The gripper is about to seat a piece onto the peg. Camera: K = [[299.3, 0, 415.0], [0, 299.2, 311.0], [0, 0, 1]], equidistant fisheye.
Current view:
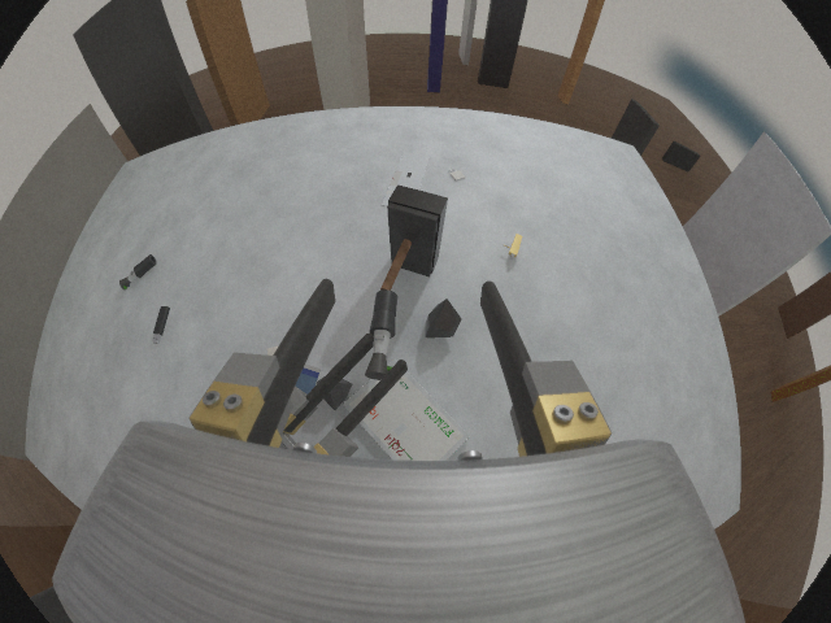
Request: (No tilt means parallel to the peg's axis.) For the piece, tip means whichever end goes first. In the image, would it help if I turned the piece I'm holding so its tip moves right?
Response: Yes
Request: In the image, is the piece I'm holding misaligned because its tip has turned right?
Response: No
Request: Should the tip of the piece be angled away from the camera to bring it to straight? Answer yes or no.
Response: no
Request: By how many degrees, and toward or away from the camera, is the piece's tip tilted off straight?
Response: 11 degrees, away from the camera.
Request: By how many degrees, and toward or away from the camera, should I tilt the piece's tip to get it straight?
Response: 11 degrees, toward the camera.
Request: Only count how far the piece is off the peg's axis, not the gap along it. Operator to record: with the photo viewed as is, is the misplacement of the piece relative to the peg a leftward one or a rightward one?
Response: Rightward
